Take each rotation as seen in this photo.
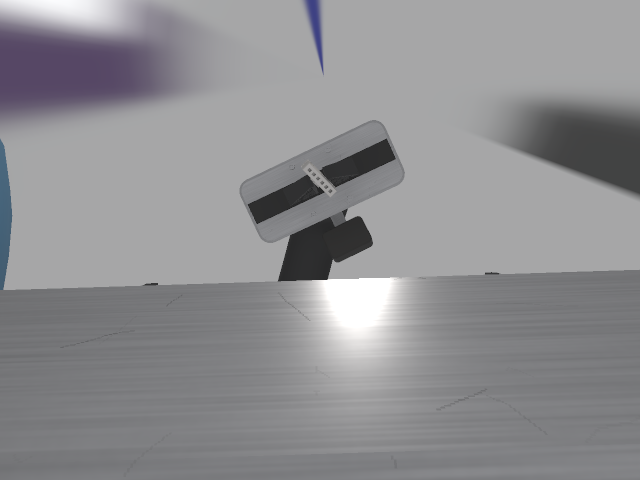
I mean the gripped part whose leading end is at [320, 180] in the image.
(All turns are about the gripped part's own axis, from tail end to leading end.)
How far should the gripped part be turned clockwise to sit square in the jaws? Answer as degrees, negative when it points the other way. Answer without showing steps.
19
